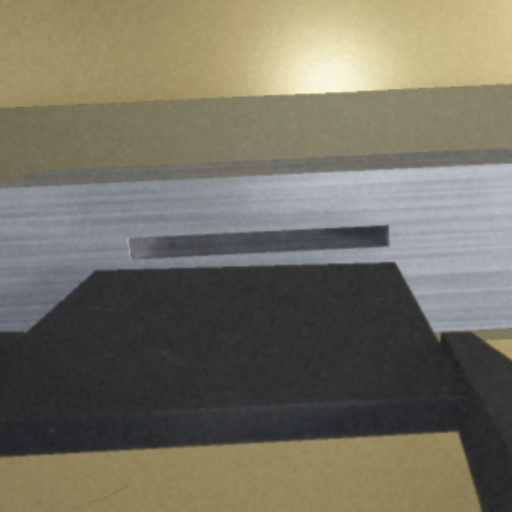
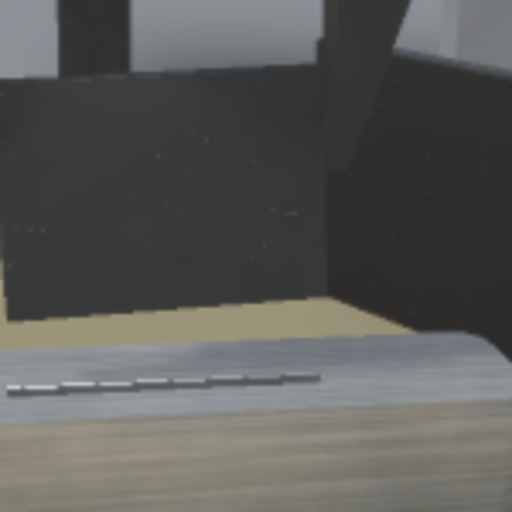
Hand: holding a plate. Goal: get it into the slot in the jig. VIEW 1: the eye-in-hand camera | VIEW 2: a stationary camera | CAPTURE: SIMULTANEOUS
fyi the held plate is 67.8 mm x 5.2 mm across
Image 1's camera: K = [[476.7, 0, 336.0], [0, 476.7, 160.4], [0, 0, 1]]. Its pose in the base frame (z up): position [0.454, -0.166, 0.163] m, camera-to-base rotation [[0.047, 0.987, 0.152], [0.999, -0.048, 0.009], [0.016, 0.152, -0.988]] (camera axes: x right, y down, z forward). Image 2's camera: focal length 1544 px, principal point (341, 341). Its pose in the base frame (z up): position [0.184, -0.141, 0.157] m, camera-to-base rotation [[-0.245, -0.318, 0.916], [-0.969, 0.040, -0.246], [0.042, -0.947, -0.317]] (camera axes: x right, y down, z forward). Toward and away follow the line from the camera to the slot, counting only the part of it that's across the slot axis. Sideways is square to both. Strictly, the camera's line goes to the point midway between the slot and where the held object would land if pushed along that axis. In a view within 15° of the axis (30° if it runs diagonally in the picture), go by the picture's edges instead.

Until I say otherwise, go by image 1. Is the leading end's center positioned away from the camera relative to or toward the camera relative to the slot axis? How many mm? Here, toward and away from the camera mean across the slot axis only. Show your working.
Image 1: leading end at (249, 276), slot at (259, 242)
Image 2: leading end at (169, 306), slot at (170, 385)
Let g be the gap along the axis, d the offset away from image 1's camera, and s the offset to the right in image 1
s ≈ 1.1 mm
In image 1 it looks 7.8 mm out along the axis: 0.34 g + 0.94 d - 0.01 s = 7.8
In image 2 it looks 16.6 mm out along the axis: 0.94 g + 0.33 d + 0.11 s = 16.6
Solving: g = 16.7 mm, d = 2.3 mm
=> Away, 2.3 mm
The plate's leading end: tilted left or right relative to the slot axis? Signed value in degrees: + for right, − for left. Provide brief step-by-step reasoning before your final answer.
Leading end at (249, 276)
30 mm back along its center line: (230, 345)
If it were straight, that would be at (219, 346)
The difference has a component of 9.9 px right
At about 5.97 px/mm, that's 9.9 / 5.97 = 1.7 mm
Its tail end leans asin(1.7 / 30) = 3° that way, so its leading end points left
=> -3
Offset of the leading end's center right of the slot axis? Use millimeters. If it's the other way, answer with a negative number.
1.1
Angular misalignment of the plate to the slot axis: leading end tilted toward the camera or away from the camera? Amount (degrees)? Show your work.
Leading end at (249, 276)
30 mm back along its center line: (230, 345)
If it were straight, that would be at (219, 346)
The difference has a component of 4.1 px toward the camera
At about 5.55 px/mm, that's 4.1 / 5.55 = 0.7 mm
Its tail end leans asin(0.7 / 30) = 1° that way, so its leading end points away from the camera
=> Away, 1°
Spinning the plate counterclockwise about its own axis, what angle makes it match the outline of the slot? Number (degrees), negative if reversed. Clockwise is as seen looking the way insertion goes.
3
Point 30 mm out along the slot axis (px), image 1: (237, 290)
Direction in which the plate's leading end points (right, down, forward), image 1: [-0.08, -0.15, 0.99]
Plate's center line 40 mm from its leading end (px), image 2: (158, 120)
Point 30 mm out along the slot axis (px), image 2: (171, 250)
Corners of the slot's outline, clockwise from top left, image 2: (6, 387), (321, 373), (328, 382), (8, 397)
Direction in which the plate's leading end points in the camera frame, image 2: [0.02, 0.94, 0.33]
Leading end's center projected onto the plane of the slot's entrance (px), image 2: (168, 381)
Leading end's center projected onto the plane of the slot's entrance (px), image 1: (259, 251)
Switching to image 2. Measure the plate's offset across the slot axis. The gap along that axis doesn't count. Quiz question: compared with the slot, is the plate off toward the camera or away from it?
Away from it
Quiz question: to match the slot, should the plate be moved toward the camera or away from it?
Toward it
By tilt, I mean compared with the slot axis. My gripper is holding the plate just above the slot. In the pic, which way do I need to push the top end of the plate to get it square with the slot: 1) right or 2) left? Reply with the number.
1
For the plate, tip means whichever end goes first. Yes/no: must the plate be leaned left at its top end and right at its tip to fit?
no
